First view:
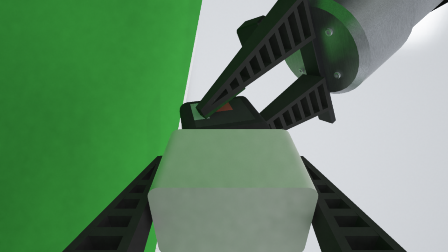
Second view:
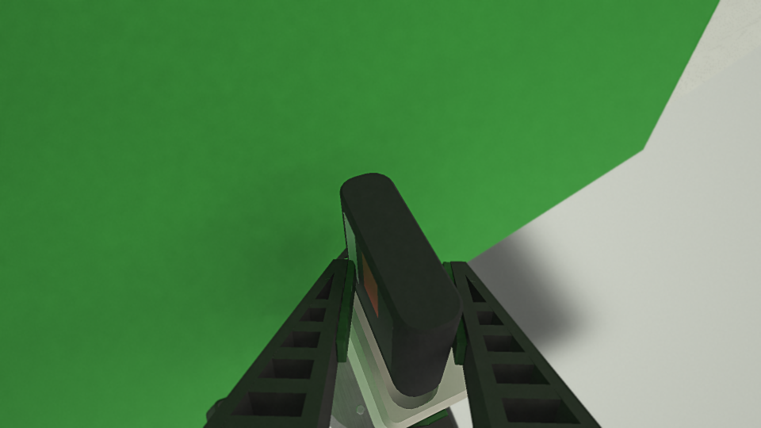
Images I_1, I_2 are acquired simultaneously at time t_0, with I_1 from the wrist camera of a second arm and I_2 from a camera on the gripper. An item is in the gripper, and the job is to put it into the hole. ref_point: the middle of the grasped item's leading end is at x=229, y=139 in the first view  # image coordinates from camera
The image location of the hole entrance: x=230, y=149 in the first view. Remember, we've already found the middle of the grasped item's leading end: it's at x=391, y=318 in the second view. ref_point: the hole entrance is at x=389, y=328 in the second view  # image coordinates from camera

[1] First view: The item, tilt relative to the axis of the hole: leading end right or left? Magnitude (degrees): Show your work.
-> Leading end at x=229, y=139
30 mm back along its center line: x=218, y=117
If it were straight, that would be at x=228, y=116
The difference has a component of 9.4 px left
At about 1.41 px/mm, that's 9.4 / 1.41 = 6.7 mm
Its rear end leans asin(6.7 / 30) = 13° that way, so its leading end points right
=> right, 13 degrees
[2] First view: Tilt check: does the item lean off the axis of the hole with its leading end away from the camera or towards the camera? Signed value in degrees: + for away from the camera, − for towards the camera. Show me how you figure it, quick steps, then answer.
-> Leading end at x=229, y=139
30 mm back along its center line: x=218, y=117
If it were straight, that would be at x=228, y=116
The difference has a component of 0.4 px towards the camera
At about 1.27 px/mm, that's 0.4 / 1.27 = 0.3 mm
Its rear end leans asin(0.3 / 30) = 1° that way, so its leading end points away from the camera
=> 1
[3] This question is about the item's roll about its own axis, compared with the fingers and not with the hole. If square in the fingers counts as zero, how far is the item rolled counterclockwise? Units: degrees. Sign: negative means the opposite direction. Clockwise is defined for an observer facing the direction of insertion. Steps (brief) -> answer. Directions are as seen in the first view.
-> Across its leading end, its midline runs from x=186, y=145 to x=269, y=133
Square in the fingers, that would run from x=191, y=159 to x=267, y=118
So it's rolled about 23° counterclockwise
=> 23
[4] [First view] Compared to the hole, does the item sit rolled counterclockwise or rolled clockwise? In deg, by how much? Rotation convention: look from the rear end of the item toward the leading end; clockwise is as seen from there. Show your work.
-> Across its leading end, its midline runs from x=186, y=145 to x=269, y=133
Matched to the hole, that would run from x=185, y=144 to x=269, y=134
So it's rolled about 2° clockwise
=> clockwise, 2 degrees
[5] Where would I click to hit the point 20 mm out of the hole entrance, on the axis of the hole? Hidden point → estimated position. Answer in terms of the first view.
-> x=229, y=131
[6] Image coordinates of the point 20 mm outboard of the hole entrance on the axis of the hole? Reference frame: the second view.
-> x=396, y=313
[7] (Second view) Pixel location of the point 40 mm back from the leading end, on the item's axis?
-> x=394, y=249
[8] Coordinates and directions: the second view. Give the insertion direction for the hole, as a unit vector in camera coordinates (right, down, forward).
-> [-0.08, 0.48, 0.87]
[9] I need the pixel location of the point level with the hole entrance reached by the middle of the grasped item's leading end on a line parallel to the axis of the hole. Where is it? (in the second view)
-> x=388, y=326
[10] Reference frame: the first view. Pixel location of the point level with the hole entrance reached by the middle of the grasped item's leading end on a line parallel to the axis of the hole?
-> x=229, y=149
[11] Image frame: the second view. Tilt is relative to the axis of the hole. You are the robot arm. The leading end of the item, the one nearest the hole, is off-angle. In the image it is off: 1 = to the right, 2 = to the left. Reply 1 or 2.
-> 1
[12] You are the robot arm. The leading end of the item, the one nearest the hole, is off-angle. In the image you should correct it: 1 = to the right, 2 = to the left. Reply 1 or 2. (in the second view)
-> 2
